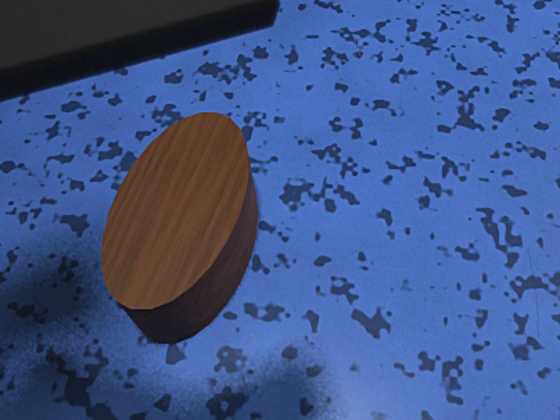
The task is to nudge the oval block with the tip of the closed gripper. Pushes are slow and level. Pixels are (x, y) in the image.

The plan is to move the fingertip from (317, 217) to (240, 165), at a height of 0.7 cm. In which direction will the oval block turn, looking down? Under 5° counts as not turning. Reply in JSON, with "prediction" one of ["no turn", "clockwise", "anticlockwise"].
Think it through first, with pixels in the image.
In the image, it goes mostly left.
The center of mass is at (188, 225). Projected to the push's height, it's at (193, 237).
The push's line passes above the center of mass.
Pushing left, above the center of mass, turns it counterclockwise.
Answer: {"prediction": "anticlockwise"}
